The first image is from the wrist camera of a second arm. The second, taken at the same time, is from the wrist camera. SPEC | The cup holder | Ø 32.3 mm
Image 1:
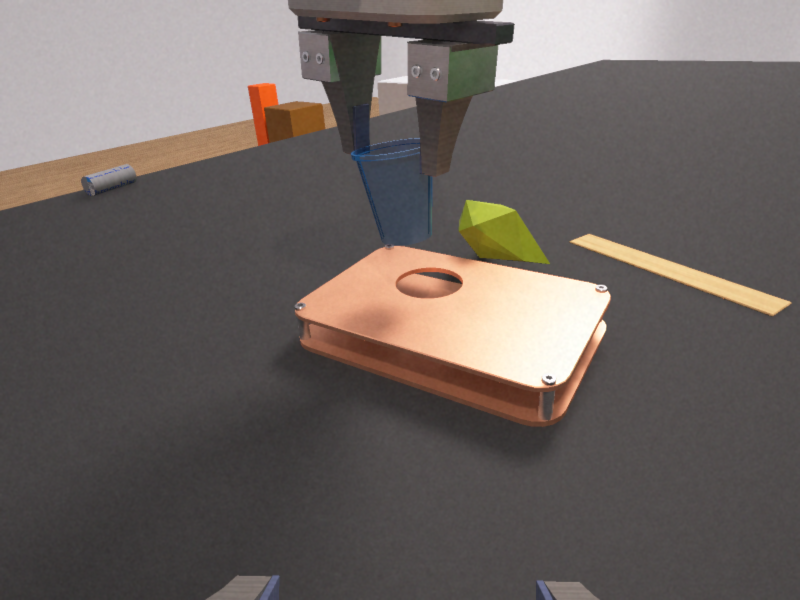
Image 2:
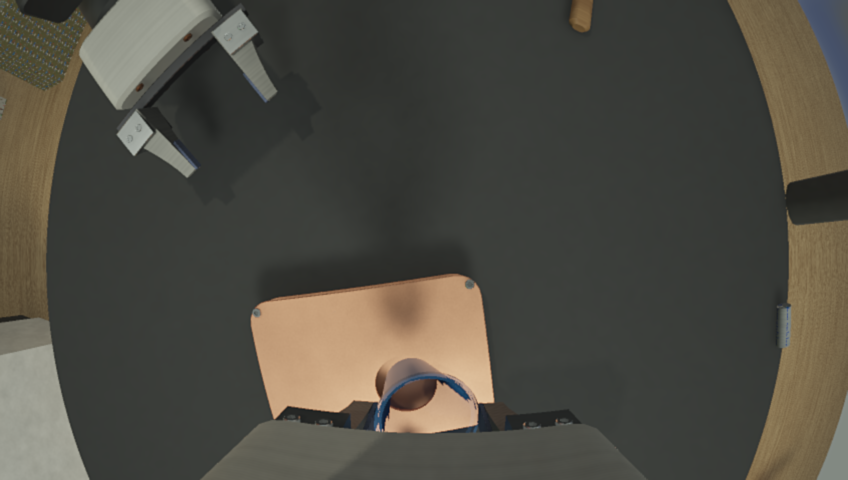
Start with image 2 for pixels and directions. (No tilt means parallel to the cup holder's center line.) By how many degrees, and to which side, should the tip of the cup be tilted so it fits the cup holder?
7° to the right

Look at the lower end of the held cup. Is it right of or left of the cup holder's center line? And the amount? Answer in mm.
right, 2.5 mm

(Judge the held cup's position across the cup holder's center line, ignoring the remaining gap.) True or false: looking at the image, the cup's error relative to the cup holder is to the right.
True

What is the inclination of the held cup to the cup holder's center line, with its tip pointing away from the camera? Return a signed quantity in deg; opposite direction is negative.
0

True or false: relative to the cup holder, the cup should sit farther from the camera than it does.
True

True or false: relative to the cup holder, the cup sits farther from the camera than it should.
False
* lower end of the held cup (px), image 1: (406, 236)
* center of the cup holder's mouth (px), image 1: (429, 282)
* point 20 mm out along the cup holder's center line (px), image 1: (428, 243)
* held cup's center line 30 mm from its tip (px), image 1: (396, 168)
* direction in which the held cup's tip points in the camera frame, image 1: [0.15, 0.90, 0.41]
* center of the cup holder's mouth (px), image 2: (406, 384)
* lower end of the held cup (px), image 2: (411, 381)
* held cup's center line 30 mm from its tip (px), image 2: (423, 411)
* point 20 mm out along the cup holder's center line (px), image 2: (406, 400)
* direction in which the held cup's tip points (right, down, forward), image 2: [-0.18, 0.06, 0.98]
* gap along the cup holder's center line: 26.7 mm
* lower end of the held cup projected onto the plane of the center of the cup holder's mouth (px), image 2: (410, 363)
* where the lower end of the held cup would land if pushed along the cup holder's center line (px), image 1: (409, 290)

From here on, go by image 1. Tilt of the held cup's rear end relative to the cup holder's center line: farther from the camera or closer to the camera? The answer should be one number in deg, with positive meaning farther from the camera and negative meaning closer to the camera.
4
